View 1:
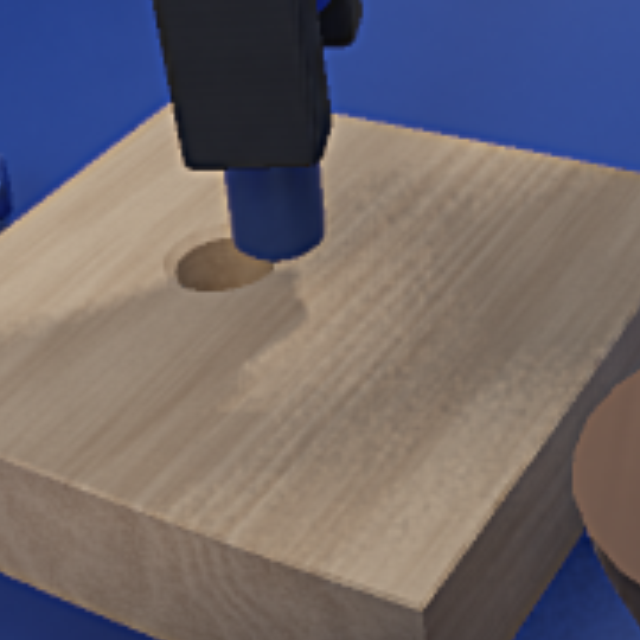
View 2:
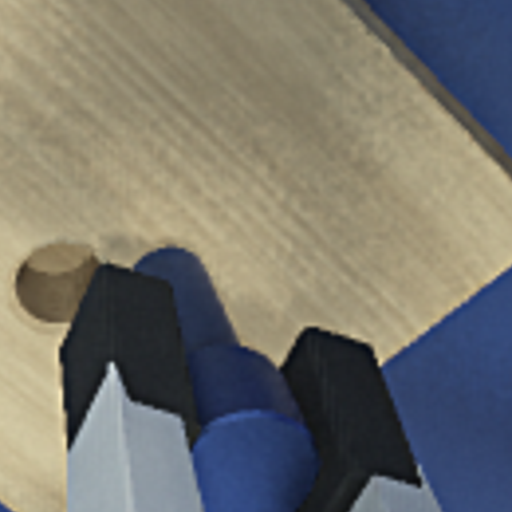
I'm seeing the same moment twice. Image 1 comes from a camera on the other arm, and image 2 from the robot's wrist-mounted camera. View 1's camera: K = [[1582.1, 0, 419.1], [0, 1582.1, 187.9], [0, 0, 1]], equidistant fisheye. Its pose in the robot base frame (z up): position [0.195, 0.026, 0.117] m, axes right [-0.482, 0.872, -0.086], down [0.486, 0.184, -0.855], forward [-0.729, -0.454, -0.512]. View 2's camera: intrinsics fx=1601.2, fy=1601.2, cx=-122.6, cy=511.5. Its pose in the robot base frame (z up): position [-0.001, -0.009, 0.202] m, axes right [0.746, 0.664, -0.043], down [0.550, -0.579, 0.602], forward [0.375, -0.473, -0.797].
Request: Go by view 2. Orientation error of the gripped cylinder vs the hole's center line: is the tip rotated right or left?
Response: left

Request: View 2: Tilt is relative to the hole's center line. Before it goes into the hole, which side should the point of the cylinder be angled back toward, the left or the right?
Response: It should be angled back toward the right.

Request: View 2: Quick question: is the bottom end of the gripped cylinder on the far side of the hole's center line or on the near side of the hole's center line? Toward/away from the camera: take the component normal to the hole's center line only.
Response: near side

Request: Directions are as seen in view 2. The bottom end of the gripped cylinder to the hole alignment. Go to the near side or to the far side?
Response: far side
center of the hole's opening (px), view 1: (223, 256)
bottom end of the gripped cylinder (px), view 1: (279, 238)
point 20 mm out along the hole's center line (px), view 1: (196, 103)
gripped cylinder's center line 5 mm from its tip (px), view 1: (275, 200)
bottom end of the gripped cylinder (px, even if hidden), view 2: (164, 281)
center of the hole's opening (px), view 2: (60, 288)
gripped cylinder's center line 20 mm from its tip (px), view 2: (198, 363)
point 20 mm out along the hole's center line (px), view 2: (68, 371)
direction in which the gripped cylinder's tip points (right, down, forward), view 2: [-0.04, -0.58, 0.82]
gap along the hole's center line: 8 mm
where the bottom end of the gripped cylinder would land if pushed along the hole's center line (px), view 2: (158, 248)
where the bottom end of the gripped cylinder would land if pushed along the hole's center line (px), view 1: (289, 302)
